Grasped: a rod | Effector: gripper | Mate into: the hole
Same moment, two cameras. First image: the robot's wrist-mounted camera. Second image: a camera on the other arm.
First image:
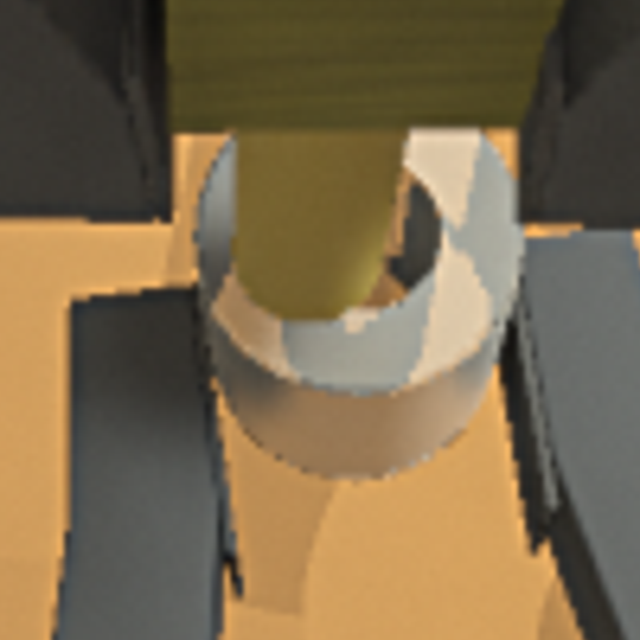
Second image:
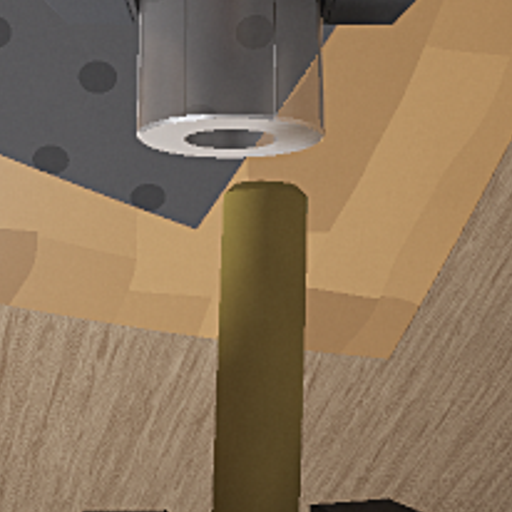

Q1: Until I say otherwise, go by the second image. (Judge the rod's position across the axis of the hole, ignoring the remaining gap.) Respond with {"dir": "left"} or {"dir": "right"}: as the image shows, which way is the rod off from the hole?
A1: {"dir": "right"}

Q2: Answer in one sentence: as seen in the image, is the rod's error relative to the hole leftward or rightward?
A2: Its error is rightward.

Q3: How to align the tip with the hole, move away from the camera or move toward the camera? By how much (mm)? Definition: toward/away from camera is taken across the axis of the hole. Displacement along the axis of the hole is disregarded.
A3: away, 3.0 mm

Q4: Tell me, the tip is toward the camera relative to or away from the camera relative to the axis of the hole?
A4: toward
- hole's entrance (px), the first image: (359, 231)
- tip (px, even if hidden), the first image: (306, 257)
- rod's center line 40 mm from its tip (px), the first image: (334, 22)
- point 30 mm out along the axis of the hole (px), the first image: (368, 77)
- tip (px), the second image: (265, 186)
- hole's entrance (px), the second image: (230, 139)
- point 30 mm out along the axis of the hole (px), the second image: (232, 393)
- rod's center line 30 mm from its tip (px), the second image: (257, 448)
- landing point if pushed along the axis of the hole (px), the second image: (265, 133)
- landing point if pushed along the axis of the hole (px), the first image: (306, 282)
